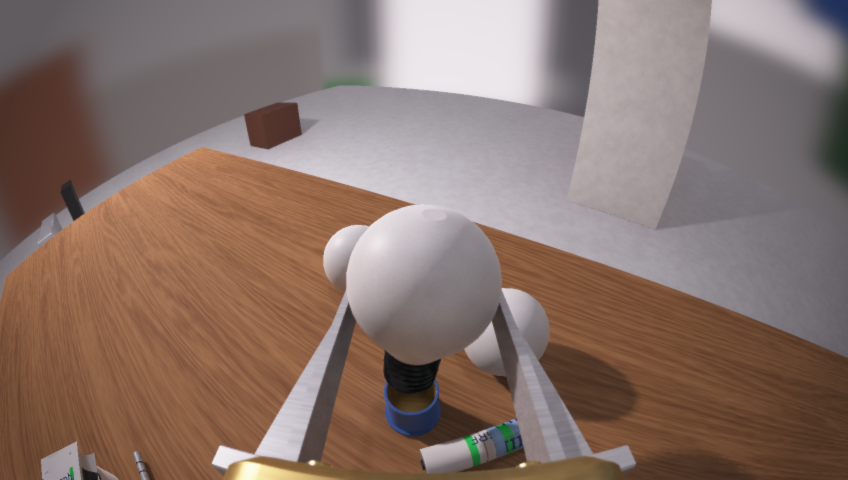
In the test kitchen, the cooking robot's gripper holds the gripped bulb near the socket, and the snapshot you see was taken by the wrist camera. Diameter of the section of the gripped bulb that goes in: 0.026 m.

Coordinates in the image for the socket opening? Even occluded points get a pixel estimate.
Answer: (411, 390)

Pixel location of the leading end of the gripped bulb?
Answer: (409, 373)

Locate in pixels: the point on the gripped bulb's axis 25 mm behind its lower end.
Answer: (414, 342)

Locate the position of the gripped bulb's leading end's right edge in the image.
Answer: (433, 373)

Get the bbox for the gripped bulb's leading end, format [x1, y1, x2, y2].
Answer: [385, 355, 433, 394]

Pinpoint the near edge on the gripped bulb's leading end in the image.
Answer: (411, 394)

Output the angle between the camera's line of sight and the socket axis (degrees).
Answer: 26

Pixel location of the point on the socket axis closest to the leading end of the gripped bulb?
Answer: (410, 374)

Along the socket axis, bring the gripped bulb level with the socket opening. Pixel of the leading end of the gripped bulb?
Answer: (410, 390)

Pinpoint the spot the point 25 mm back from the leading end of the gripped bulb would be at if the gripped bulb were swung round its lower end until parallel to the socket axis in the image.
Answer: (407, 345)

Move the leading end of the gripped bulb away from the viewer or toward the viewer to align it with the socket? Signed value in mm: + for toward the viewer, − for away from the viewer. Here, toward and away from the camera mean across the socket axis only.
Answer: 0.1

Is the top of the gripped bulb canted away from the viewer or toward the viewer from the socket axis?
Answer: Away

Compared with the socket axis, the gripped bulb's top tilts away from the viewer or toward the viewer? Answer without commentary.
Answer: Away
